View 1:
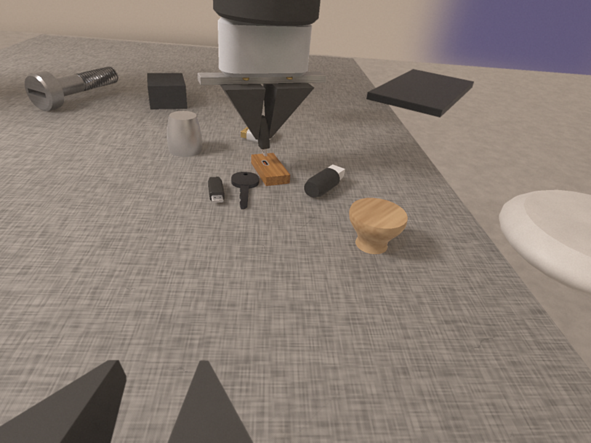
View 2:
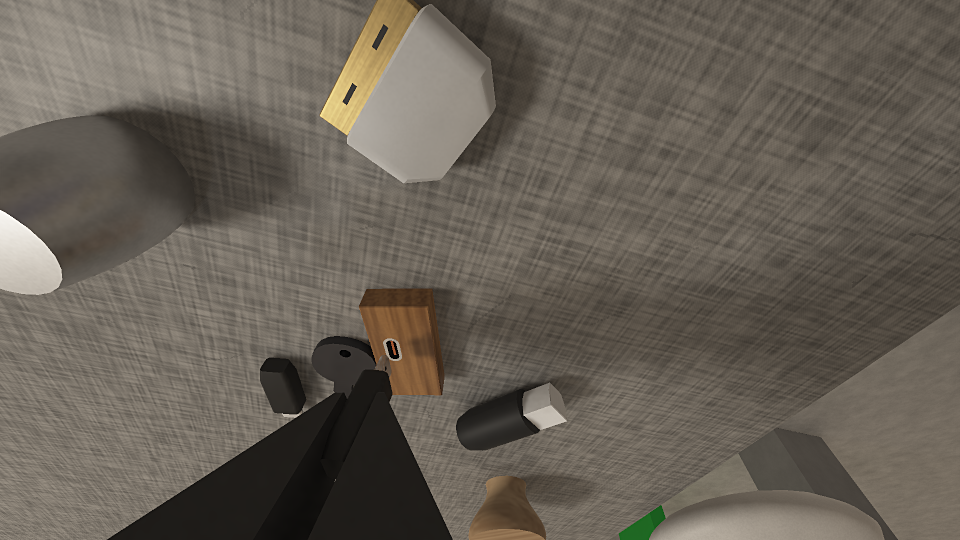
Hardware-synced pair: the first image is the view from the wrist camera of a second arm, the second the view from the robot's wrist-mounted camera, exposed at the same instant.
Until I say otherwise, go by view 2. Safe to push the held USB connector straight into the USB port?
Not yet. Swing the held USB connector's tail end 7 degrees right and 2 degrees away from the camera, pivoting on its tip. Shift the held USB connector 0.6 mm right and 1.2 mm away from the camera. Then slide it straight in.
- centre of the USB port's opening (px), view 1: (265, 162)
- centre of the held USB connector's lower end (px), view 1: (264, 154)
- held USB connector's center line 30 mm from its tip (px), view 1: (261, 120)
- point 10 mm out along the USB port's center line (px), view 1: (265, 152)
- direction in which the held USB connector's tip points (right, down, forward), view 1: [0.05, 0.85, 0.52]
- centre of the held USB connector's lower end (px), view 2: (386, 364)
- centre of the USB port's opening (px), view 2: (392, 349)
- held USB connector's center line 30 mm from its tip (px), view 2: (341, 459)
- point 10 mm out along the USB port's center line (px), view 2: (385, 375)
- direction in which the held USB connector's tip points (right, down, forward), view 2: [0.13, -0.53, 0.84]
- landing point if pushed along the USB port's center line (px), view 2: (391, 347)
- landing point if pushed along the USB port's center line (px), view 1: (264, 162)

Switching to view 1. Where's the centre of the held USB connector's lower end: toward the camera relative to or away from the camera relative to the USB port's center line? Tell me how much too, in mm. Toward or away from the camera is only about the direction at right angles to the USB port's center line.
away, 1.3 mm

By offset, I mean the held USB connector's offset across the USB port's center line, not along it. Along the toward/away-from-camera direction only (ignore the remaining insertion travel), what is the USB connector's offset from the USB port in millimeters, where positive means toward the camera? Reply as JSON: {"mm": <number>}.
{"mm": -1.3}

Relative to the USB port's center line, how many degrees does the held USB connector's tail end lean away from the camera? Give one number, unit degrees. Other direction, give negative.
3

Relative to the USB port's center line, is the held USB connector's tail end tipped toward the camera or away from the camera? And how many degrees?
away, 3 degrees
